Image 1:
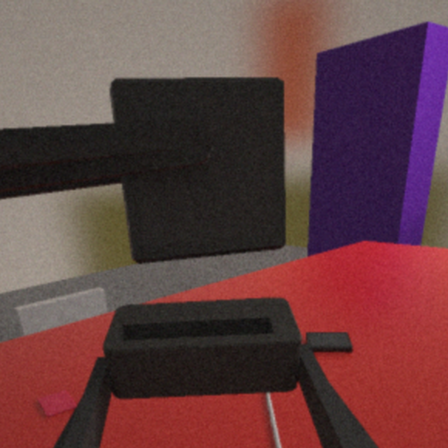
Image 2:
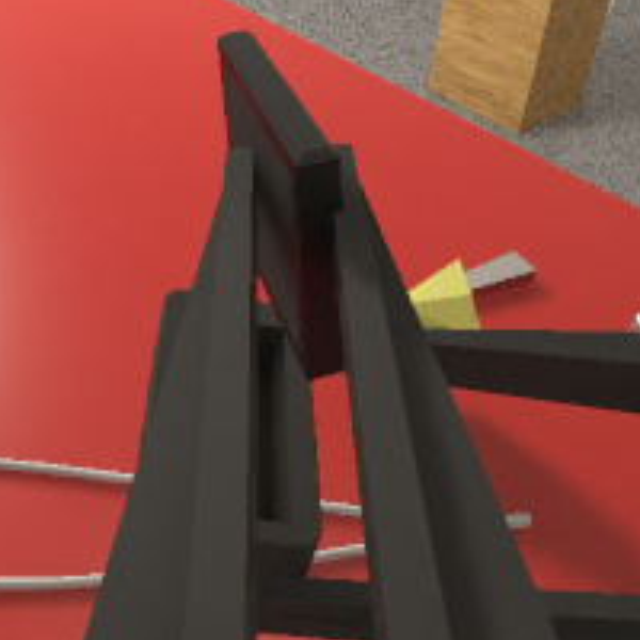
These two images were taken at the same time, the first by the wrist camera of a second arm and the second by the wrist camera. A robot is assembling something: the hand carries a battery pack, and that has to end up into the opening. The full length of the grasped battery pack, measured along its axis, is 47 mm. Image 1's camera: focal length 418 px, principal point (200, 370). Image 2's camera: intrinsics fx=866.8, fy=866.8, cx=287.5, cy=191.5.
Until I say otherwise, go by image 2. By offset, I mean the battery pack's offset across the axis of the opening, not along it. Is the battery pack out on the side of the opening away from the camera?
Yes
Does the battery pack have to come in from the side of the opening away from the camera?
Yes
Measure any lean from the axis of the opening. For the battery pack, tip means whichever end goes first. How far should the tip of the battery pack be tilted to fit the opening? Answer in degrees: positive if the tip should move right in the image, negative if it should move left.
-15°
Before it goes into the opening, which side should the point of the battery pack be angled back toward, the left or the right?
It should be angled back toward the left.
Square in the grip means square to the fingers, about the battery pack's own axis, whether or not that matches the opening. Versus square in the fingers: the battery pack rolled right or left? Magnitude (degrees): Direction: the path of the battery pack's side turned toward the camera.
Right, 16°
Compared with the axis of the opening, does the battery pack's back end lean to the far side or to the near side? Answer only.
Near side
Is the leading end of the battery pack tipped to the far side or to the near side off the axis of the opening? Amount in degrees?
Far side, 5°
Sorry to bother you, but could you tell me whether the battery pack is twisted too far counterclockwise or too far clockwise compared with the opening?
Counterclockwise
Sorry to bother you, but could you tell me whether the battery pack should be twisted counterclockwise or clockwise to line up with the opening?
Clockwise
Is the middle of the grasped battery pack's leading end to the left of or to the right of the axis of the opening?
Left
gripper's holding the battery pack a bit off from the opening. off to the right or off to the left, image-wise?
to the left
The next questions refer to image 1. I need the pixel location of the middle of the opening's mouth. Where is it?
(195, 328)
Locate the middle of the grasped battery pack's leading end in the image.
(210, 256)
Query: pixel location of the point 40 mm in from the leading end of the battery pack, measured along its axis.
(200, 110)
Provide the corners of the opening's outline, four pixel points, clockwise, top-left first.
(122, 324), (269, 317), (274, 333), (116, 341)
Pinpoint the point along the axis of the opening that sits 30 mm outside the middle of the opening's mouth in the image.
(189, 243)
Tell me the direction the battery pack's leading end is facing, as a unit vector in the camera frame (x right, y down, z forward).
[0.08, 0.94, 0.33]
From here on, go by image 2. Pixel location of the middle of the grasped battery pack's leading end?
(284, 296)
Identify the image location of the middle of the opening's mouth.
(259, 410)
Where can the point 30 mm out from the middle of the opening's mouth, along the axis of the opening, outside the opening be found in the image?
(291, 300)
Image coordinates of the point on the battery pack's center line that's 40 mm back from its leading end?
(273, 121)
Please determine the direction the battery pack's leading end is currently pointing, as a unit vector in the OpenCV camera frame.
[0.05, 0.82, 0.56]
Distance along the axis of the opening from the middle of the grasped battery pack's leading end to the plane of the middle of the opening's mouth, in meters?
0.0256 m
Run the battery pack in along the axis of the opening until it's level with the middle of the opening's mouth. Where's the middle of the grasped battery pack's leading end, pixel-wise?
(258, 387)
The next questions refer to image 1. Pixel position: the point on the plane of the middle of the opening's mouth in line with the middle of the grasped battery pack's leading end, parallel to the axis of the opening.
(213, 327)
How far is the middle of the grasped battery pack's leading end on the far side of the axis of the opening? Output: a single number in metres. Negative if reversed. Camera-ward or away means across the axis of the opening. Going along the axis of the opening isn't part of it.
0.0001
